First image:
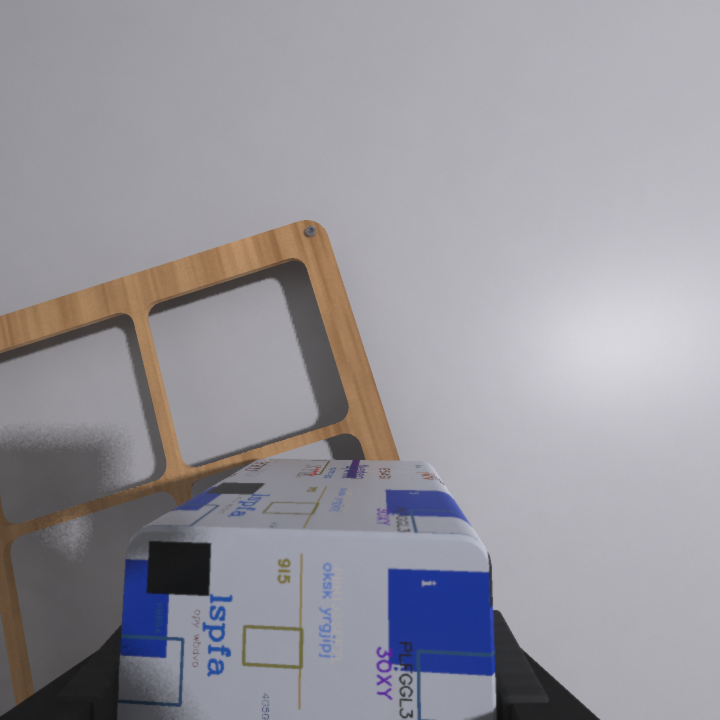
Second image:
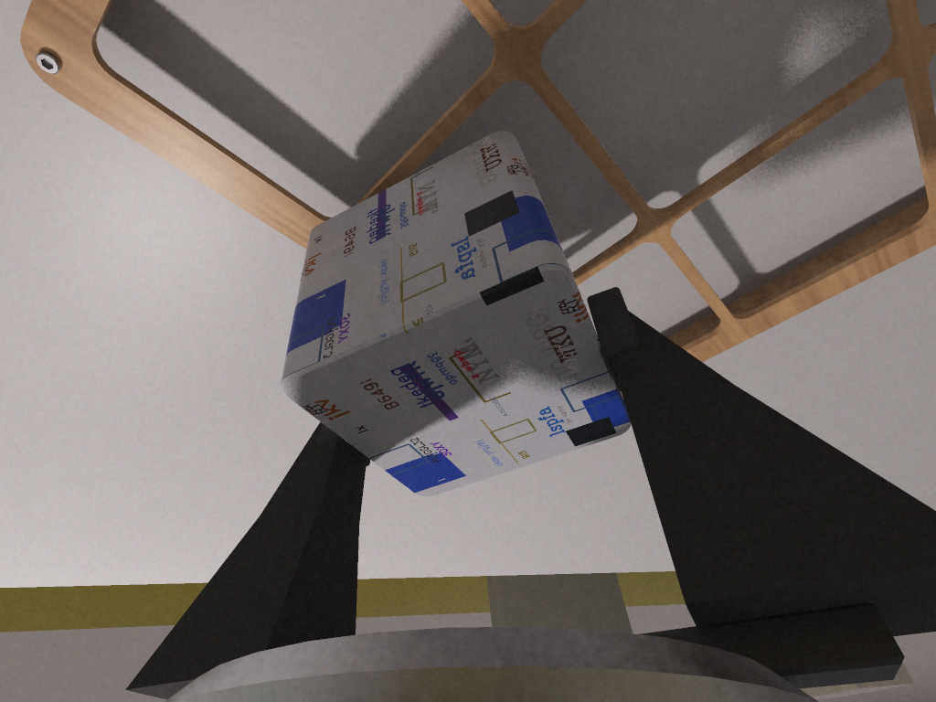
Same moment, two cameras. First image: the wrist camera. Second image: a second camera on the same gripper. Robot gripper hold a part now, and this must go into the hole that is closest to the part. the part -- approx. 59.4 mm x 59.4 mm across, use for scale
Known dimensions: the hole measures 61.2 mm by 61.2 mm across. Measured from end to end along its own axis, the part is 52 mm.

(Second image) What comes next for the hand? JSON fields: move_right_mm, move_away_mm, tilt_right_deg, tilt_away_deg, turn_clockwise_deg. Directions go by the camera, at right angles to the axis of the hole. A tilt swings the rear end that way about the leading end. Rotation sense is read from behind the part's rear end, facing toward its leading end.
{"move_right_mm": 14.8, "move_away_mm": -4.3, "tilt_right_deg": -1, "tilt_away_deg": 2, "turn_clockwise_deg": -18}
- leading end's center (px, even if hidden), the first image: [340, 557]
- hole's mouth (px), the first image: [295, 548]
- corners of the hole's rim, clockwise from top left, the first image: [183, 484], [356, 429], [414, 617], [229, 675]
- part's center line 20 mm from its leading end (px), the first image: [330, 598]
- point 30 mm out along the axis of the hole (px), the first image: [265, 607]
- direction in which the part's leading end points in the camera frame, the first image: [0.06, 0.08, 0.99]
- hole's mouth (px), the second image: [500, 232]
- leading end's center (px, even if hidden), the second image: [453, 264]
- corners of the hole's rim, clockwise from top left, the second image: [346, 237], [517, 69], [646, 228], [489, 334]
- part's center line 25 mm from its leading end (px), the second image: [461, 324]
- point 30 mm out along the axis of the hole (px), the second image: [516, 305]
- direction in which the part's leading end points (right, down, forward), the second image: [-0.10, -0.73, 0.68]
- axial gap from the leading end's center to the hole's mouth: 5 mm
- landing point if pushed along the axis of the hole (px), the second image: [451, 253]
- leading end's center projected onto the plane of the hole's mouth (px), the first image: [341, 549]
